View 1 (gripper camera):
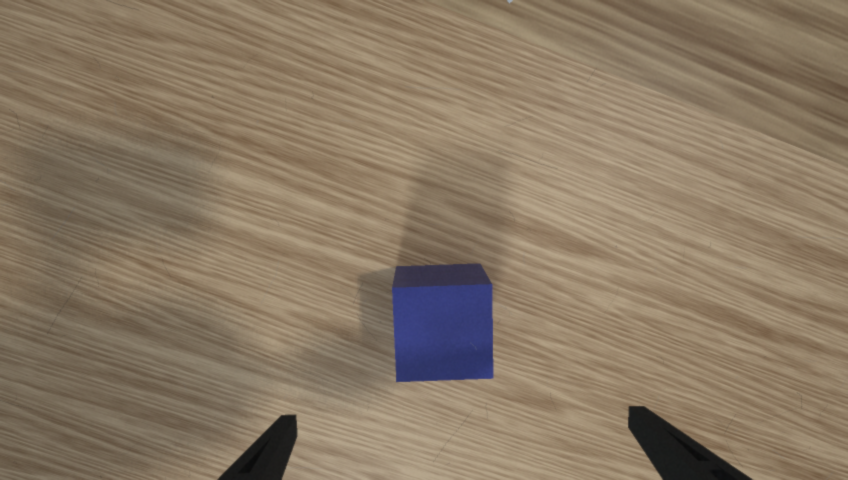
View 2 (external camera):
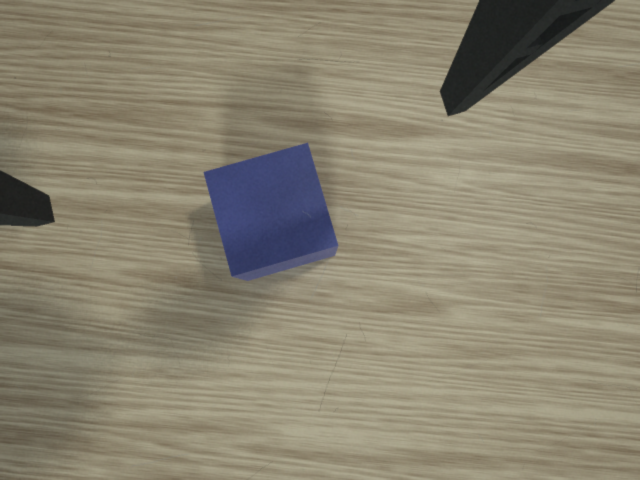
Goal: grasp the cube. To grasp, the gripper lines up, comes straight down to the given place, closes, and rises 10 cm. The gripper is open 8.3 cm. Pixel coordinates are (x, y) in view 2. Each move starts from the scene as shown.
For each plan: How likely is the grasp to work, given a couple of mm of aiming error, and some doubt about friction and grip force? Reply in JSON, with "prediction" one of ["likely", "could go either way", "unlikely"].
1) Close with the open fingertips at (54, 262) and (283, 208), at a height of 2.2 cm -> {"prediction": "unlikely"}
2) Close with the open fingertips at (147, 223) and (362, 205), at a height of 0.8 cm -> {"prediction": "likely"}
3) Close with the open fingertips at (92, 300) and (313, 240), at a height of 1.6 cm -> {"prediction": "unlikely"}
